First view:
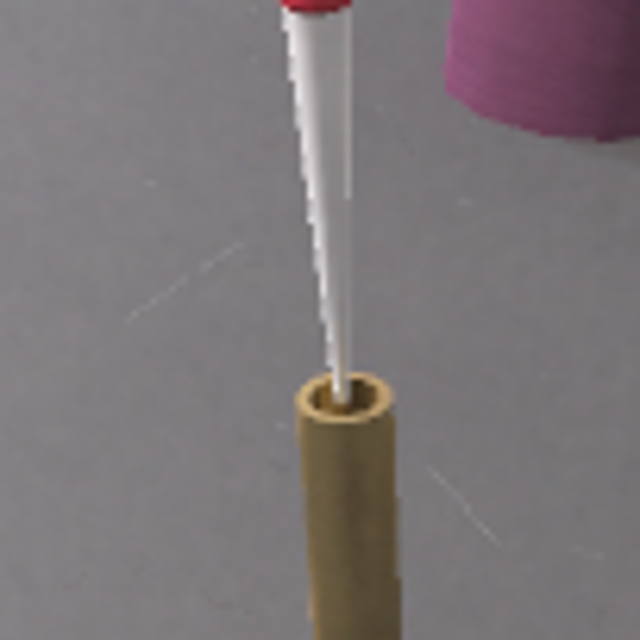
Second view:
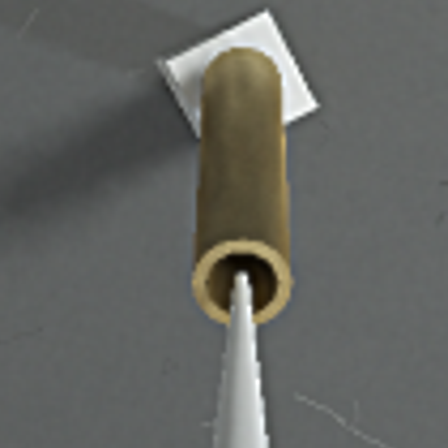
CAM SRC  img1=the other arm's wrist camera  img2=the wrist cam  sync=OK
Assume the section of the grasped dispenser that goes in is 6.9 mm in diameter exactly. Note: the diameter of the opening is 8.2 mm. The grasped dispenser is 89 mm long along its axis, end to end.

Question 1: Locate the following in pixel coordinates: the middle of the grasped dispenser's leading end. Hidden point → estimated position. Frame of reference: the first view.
(341, 399)
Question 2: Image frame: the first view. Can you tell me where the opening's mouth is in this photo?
(344, 396)
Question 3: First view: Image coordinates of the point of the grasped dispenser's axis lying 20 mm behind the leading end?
(332, 245)
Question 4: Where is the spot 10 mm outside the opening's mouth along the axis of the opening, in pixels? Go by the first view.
(340, 321)
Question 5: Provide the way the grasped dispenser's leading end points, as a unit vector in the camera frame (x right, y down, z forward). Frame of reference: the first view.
[0.09, 0.86, 0.50]
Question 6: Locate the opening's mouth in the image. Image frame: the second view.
(242, 284)
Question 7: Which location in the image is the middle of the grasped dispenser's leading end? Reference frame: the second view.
(241, 278)
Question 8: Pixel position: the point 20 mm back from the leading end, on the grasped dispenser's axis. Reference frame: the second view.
(240, 373)
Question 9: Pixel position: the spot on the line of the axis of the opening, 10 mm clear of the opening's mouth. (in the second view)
(242, 330)
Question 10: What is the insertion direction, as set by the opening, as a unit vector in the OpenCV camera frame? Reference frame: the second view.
[0.03, -0.56, 0.83]
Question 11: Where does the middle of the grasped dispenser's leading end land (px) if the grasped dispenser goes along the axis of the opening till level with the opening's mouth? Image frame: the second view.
(241, 277)
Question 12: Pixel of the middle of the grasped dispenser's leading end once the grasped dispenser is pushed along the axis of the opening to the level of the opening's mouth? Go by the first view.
(341, 400)
